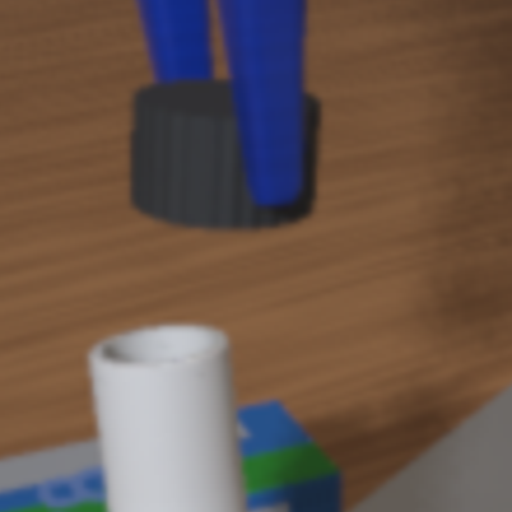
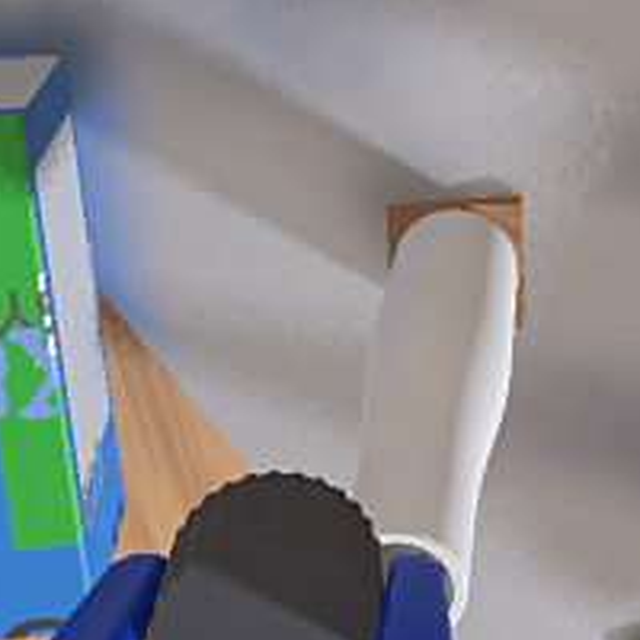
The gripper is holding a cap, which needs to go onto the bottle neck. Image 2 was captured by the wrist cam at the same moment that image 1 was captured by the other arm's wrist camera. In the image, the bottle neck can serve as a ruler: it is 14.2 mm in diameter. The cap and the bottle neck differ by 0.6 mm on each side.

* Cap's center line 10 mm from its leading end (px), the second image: (267, 633)
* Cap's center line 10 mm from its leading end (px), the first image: (226, 112)
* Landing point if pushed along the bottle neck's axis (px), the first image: (233, 304)
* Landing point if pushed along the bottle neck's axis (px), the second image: (300, 495)

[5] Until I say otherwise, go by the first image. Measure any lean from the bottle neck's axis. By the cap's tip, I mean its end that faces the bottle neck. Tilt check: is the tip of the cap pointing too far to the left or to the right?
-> left

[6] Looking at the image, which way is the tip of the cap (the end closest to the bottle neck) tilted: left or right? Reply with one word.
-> left

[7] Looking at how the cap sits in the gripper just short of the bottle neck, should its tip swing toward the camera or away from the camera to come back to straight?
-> Its tip should swing 6° toward the camera.

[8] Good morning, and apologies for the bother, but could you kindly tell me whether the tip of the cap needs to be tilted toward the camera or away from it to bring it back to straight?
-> Toward
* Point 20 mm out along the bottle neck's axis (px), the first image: (136, 149)

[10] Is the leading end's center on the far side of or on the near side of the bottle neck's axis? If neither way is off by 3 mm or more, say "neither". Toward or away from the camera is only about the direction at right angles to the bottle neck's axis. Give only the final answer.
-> Far side
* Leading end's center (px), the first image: (222, 203)
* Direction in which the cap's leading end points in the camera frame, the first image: [-0.04, 0.94, 0.33]
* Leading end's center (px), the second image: (276, 568)

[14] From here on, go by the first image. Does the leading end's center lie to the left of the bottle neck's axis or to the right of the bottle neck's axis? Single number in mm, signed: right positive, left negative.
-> 8.2

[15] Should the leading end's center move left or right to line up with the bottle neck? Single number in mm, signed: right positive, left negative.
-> -8.2
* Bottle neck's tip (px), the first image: (158, 344)
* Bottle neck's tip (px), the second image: (399, 590)

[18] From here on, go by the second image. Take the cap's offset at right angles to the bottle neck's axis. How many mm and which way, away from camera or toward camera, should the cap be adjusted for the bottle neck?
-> 8.6 mm away from the camera.
